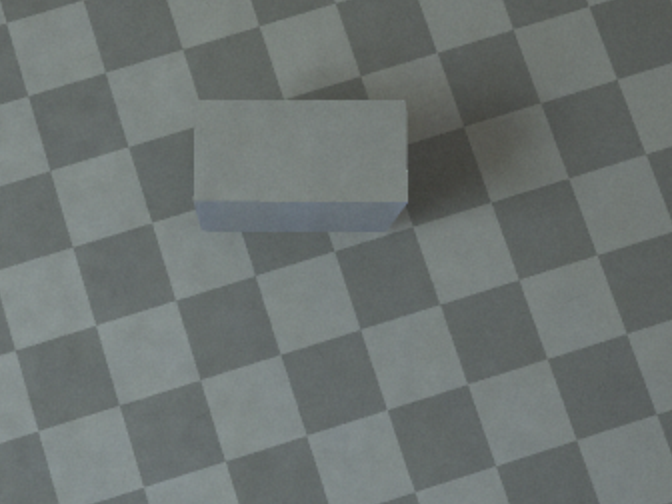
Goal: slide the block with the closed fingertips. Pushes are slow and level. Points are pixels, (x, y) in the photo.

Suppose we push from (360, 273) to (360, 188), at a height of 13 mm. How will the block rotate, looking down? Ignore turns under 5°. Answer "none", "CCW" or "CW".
CCW
